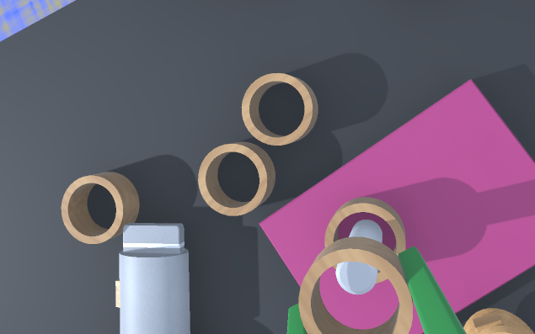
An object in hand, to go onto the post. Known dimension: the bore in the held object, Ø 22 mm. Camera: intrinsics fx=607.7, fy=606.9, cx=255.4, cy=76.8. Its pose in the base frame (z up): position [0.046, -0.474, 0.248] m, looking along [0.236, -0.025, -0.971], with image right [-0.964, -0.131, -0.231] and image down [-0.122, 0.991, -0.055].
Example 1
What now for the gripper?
It's lined up and straight, so push it straight on.

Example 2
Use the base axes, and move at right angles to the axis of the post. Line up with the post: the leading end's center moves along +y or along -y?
-y

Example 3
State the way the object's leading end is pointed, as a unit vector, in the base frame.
[-0.01, 0.01, -1.00]

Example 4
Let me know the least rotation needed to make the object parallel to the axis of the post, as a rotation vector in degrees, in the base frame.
[0, 0, 0]

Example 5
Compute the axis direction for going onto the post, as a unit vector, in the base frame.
[0.00, 0.00, -1.00]
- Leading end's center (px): [359, 288]
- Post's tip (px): [356, 275]
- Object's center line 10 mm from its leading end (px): [356, 299]
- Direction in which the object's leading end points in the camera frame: [0.24, 0.06, 0.97]
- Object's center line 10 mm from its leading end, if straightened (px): [356, 299]
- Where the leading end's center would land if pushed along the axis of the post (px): [360, 282]
